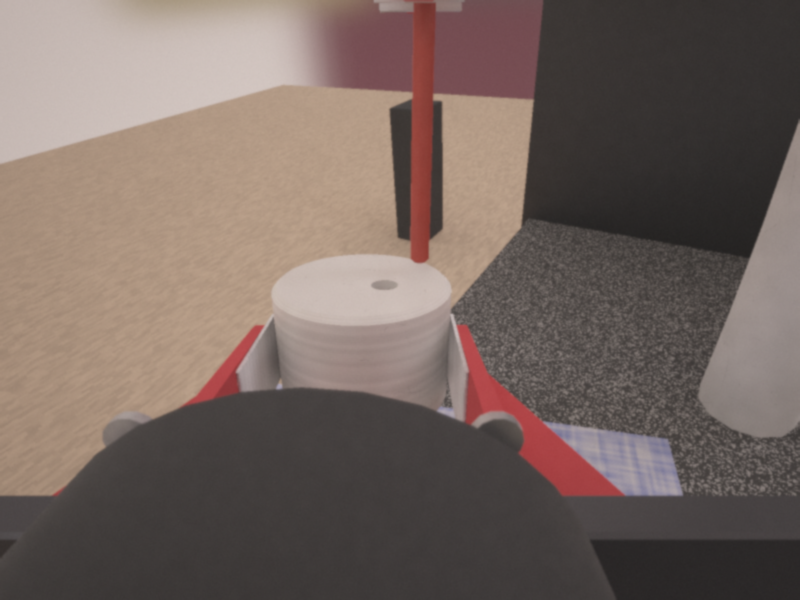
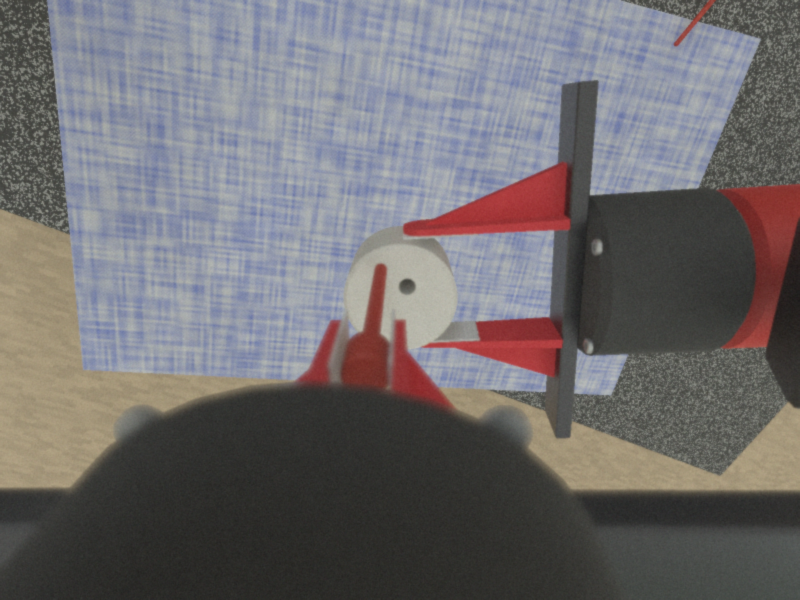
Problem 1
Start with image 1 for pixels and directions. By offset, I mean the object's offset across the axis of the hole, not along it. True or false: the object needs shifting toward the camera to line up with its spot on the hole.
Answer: True

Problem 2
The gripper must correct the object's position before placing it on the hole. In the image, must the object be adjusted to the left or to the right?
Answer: To the left
